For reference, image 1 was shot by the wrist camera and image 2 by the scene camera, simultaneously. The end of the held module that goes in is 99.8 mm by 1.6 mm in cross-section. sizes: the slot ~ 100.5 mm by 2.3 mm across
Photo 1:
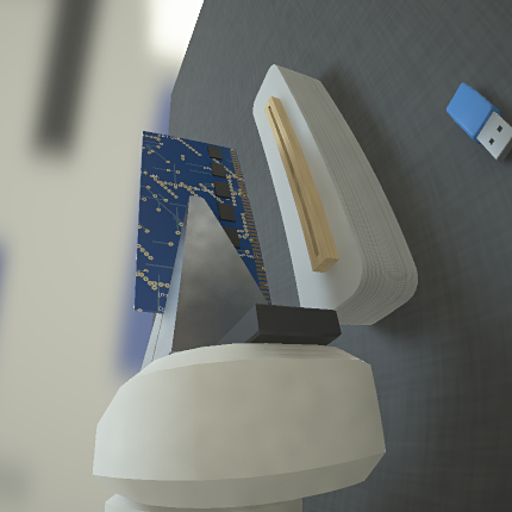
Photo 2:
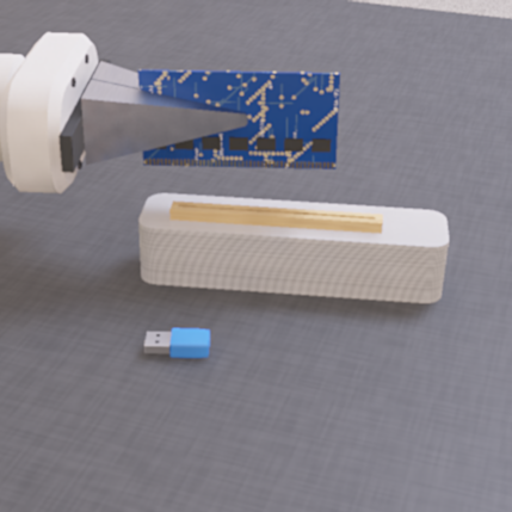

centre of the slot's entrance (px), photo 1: (290, 165)
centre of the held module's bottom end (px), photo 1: (252, 218)
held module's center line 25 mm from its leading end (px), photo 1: (200, 209)
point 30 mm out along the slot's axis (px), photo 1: (232, 150)
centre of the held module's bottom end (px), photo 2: (239, 166)
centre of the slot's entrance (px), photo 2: (276, 211)
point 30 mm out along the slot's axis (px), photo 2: (278, 157)
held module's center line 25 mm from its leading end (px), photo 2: (238, 121)
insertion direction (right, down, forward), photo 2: [-0.02, 0.85, 0.52]
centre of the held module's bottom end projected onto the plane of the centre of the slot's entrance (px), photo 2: (238, 193)
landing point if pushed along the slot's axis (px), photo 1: (281, 224)
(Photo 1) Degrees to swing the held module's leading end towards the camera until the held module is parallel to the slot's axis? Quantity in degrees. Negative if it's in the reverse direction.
1
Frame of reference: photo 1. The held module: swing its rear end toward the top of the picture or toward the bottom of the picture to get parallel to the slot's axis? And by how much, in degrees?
1° up
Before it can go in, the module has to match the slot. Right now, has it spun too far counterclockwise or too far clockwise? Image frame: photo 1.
counterclockwise
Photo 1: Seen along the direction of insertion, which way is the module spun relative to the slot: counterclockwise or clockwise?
It's spun counterclockwise.
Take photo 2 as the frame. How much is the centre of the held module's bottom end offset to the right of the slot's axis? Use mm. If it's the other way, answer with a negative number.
-19.5
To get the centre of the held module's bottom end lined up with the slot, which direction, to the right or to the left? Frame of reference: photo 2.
right
